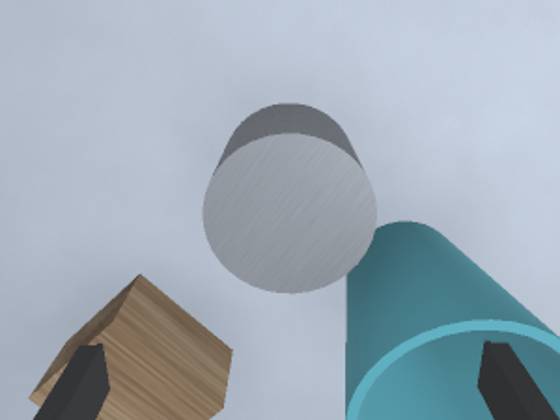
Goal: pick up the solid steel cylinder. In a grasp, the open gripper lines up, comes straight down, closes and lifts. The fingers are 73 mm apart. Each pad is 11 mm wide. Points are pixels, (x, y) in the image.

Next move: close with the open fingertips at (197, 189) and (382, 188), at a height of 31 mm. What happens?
It's held firmly, and lifts cleanly.
